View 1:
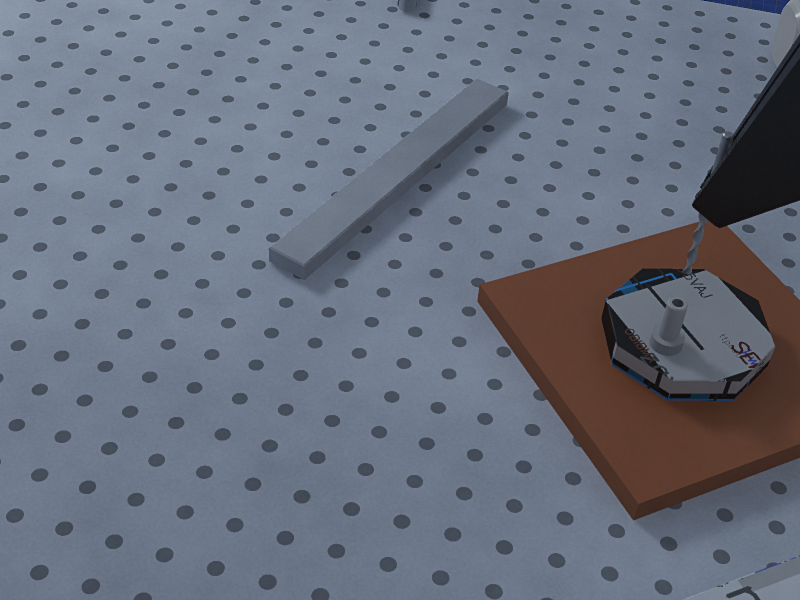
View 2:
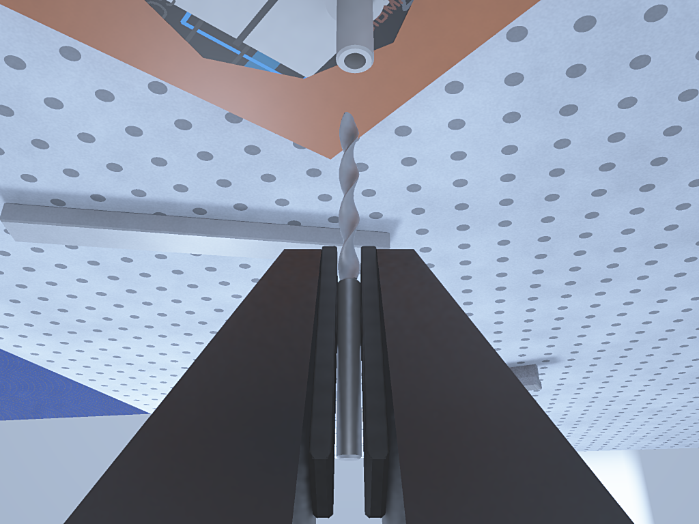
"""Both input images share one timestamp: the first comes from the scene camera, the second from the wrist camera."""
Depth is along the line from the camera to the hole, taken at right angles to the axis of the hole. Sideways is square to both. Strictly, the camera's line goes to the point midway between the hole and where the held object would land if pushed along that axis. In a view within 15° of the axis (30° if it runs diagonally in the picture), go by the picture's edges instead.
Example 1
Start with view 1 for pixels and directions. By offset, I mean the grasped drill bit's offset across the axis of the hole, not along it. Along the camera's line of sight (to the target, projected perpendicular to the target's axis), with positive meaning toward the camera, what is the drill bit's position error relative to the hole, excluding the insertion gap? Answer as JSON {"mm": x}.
{"mm": -1}
